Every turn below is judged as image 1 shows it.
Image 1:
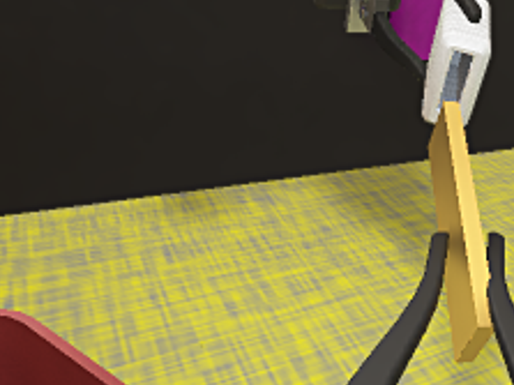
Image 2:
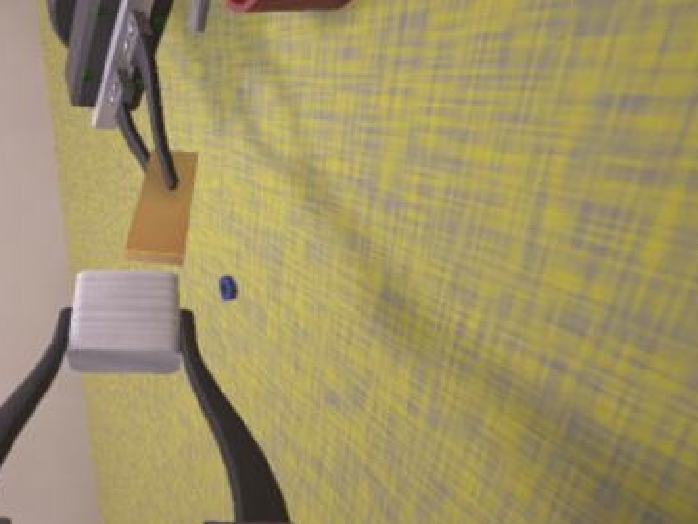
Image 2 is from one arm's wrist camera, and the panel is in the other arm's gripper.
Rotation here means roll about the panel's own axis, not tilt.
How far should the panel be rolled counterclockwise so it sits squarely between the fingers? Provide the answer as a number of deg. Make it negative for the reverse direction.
18
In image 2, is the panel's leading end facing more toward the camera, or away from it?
toward
